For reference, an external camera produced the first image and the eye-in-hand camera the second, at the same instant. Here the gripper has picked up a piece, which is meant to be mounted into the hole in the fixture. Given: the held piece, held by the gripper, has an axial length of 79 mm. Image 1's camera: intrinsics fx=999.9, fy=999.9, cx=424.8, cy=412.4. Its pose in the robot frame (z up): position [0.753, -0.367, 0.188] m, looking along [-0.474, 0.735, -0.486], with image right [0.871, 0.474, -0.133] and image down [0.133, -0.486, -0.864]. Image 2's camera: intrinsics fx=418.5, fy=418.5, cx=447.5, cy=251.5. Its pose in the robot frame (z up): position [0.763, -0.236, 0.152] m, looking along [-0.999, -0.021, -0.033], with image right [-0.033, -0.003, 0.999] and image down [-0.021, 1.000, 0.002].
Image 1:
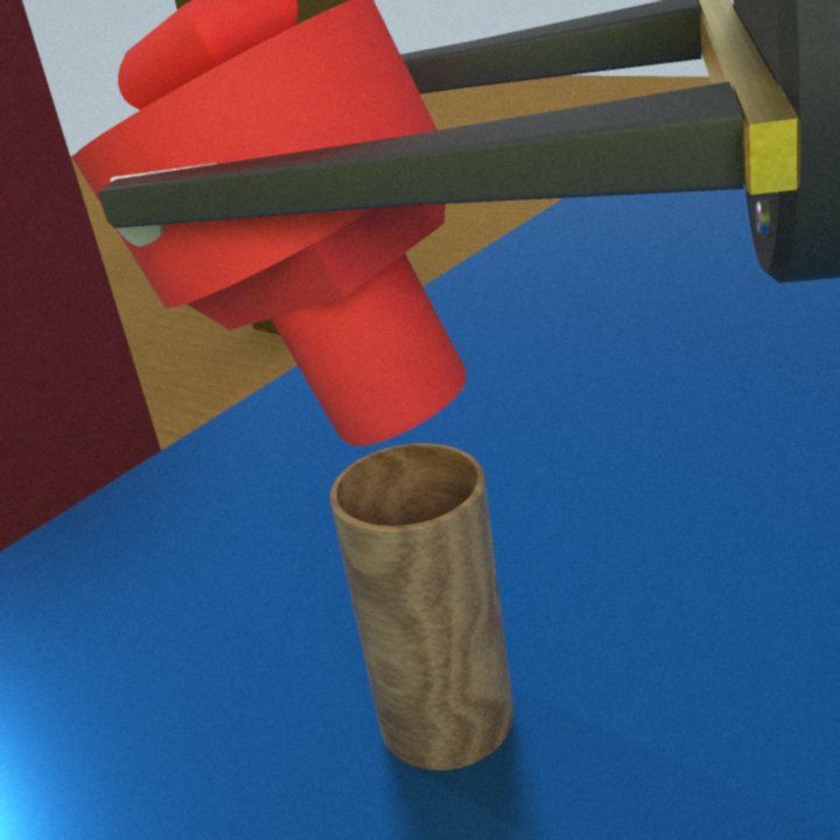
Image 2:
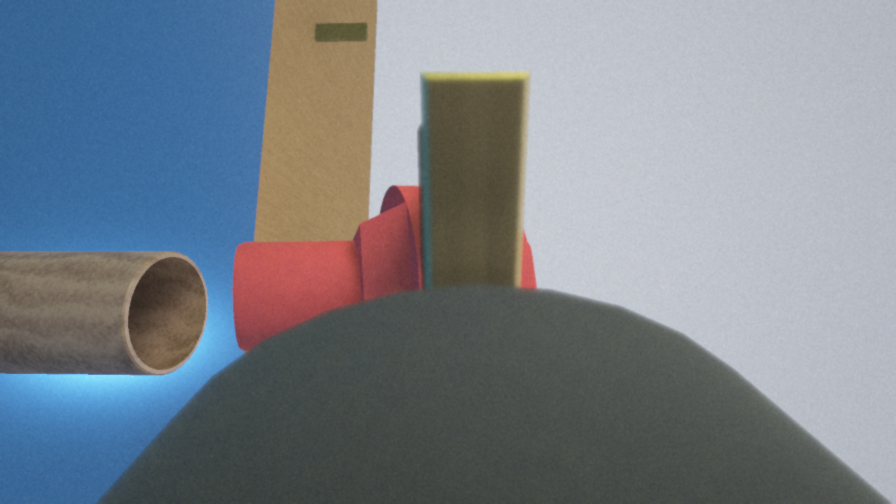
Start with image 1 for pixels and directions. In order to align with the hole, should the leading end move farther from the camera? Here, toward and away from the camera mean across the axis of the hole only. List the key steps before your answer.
Image 1: leading end at (405, 407), hole at (406, 483)
Image 2: leading end at (240, 296), hole at (172, 312)
Let g be the gap along the axis, d the offset away from image 1's camera, and s the offset to the right in image 1
s ≈ 2.2 mm
In image 1 it looks 14.4 mm out along the axis: 0.84 g + 0.54 d = 14.4
In image 2 it looks -4.1 mm across the axis (down is positive): 0.75 d + 0.67 s = -4.1
Solving: g = 21.9 mm, d = -7.4 mm
Answer: yes

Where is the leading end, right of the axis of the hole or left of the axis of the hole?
right

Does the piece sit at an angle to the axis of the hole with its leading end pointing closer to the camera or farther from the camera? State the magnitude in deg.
closer, 11°
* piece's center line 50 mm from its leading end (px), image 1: (274, 171)
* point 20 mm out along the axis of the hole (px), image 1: (392, 400)
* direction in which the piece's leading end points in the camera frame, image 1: [0.46, 0.83, 0.31]
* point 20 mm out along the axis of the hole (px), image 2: (245, 312)
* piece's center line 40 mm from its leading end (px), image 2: (396, 287)
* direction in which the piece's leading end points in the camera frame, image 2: [-0.94, 0.03, -0.33]
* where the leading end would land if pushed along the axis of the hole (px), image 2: (156, 296)
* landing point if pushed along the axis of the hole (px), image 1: (420, 501)

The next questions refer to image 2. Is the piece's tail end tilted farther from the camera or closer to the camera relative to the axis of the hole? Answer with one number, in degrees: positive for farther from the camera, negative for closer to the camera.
21
